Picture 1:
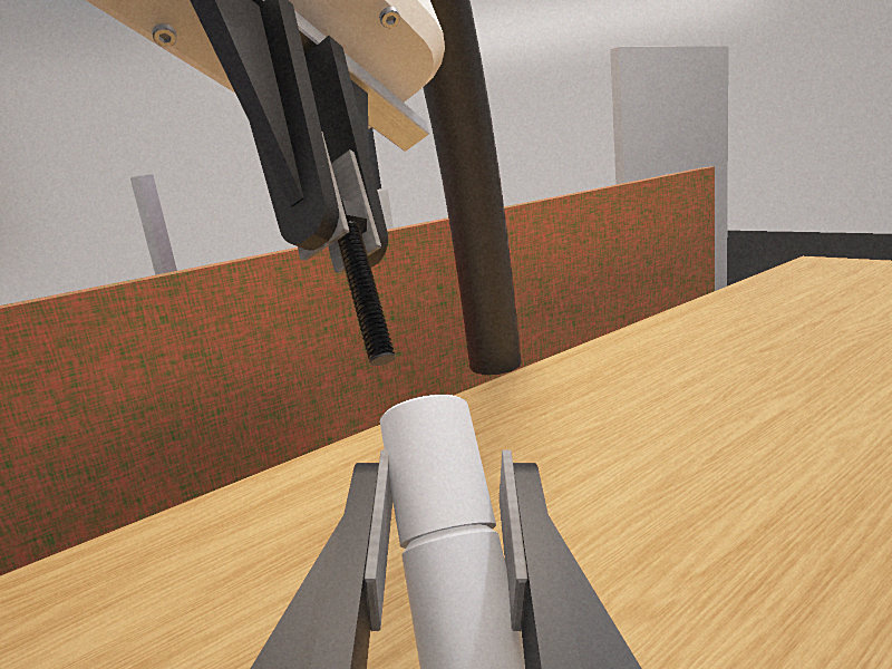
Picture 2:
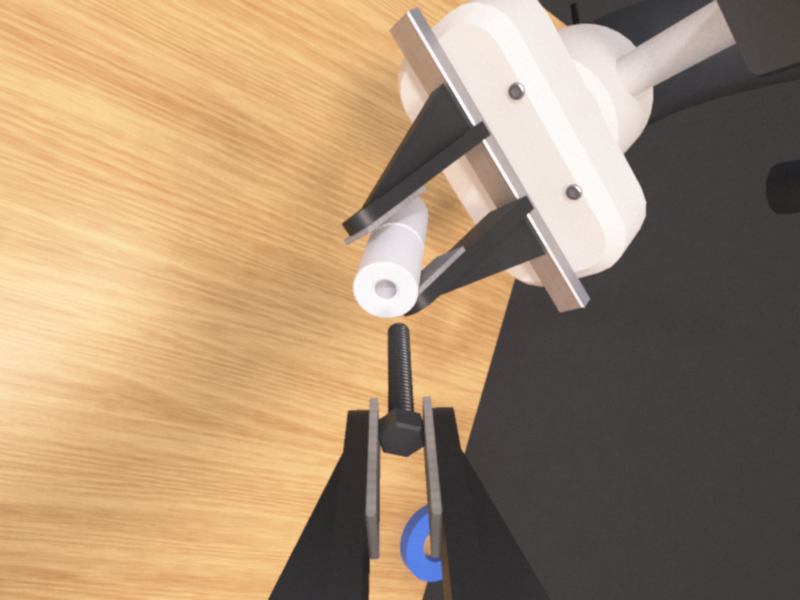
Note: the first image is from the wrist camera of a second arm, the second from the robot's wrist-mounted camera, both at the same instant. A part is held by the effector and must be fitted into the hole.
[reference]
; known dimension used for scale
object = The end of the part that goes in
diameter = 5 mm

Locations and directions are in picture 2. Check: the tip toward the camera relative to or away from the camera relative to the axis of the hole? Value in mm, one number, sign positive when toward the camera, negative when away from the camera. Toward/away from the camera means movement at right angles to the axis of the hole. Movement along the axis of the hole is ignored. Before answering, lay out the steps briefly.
Picture 2: tip at (398, 330), hole at (385, 291)
Picture 1: tip at (382, 360), hole at (423, 412)
Let g be the gap along the axis, d the offset away from picture 2's camera, and s the offset to the right in picture 2
s ≈ 4.8 mm
In picture 2 it looks 7.8 mm out along the axis: 0.53 g + 0.85 d - 0.03 s = 7.8
In picture 1 it looks 10.4 mm out along the axis: 0.94 g - 0.24 d + 0.25 s = 10.4
Solving: g = 10.5 mm, d = 2.8 mm
So: -2.8

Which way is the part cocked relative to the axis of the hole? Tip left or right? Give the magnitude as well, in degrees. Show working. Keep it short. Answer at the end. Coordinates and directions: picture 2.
Tip at (398, 330)
30 mm back along its center line: (401, 432)
If it were straight, that would be at (381, 430)
The difference has a component of 20.7 px right
At about 5.7 px/mm, that's 20.7 / 5.7 = 3.6 mm
Its back end leans asin(3.6 / 30) = 7° that way, so its tip points left
So: left, 7 deg

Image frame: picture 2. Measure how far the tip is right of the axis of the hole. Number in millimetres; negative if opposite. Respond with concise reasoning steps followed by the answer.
Tip at (398, 330), hole at (385, 291)
Gap along the axis ≈ 10.5 mm
Pushed straight in, it lands at (403, 305)
Its miss has a component of 20.3 px right
Scale that way ≈ 4.23 px/mm
Offset = 20.3 / 4.23 = 4.8 mm
So: 4.8
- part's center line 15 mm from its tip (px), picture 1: (363, 287)
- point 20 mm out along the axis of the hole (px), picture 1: (403, 313)
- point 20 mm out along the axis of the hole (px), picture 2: (373, 342)
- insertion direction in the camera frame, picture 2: [0.10, -0.53, 0.84]
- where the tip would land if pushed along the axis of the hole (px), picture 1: (392, 415)

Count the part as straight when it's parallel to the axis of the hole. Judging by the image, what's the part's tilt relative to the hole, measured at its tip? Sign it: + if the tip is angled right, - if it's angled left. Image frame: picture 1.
5°

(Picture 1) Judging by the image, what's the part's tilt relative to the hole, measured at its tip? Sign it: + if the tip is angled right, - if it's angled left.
5°
